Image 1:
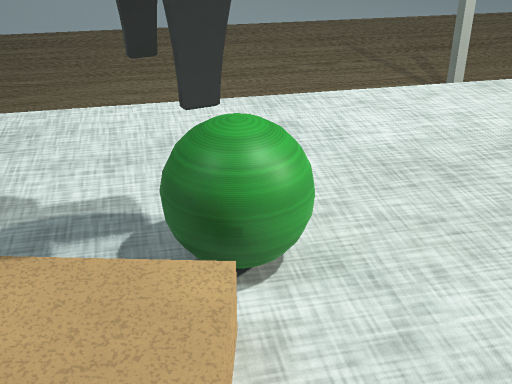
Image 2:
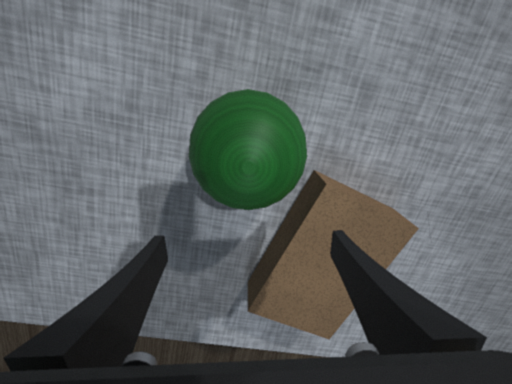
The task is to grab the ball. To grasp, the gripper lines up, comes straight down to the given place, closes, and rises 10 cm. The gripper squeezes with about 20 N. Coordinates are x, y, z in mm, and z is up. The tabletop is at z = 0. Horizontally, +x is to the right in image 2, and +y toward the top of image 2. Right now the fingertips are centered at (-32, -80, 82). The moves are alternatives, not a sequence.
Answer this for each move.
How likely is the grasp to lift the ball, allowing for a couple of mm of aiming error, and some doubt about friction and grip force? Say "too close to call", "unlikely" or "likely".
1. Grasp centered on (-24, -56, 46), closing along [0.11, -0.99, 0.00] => too close to call
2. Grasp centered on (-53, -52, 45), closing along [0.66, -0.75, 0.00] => unlikely
